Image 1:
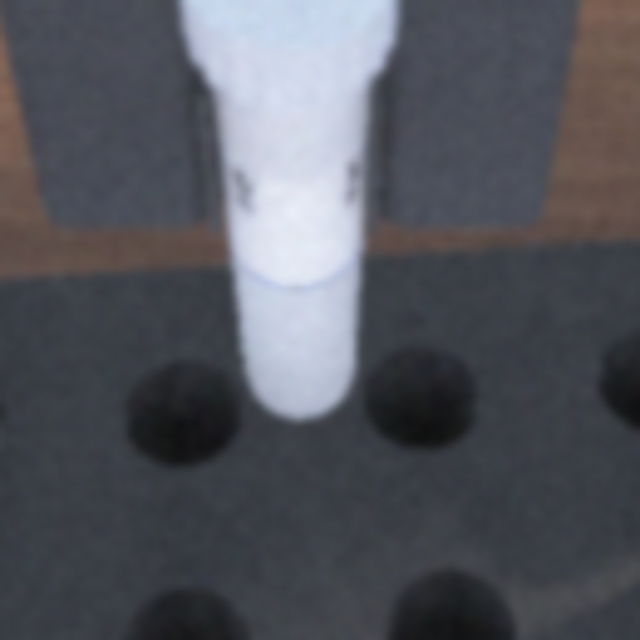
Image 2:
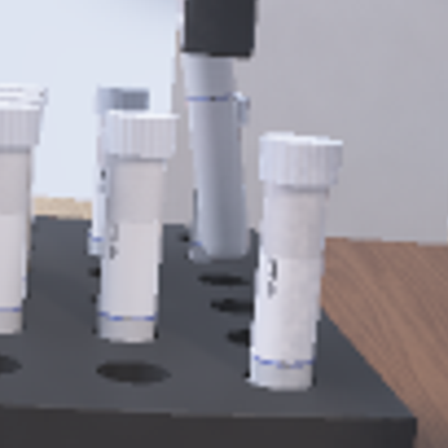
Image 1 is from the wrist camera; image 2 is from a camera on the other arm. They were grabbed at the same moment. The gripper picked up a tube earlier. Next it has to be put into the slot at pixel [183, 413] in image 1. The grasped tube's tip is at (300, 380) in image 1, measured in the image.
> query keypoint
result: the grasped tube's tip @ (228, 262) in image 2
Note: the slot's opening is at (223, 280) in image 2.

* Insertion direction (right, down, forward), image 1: [0.00, 0.66, 0.75]
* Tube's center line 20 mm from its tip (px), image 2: (219, 176)
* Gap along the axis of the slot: 7.0 mm
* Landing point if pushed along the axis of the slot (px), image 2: (226, 292)
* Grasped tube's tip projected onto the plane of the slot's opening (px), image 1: (301, 413)
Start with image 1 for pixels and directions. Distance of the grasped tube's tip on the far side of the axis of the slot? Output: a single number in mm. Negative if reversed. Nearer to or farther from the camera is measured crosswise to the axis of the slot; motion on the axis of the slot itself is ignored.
-1.5
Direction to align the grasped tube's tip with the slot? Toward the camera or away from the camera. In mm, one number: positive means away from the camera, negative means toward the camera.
+1.5
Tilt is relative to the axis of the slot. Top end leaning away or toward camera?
toward
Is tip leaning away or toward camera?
away
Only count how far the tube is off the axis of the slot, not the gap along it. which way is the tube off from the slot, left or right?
right
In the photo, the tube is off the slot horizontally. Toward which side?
The right side
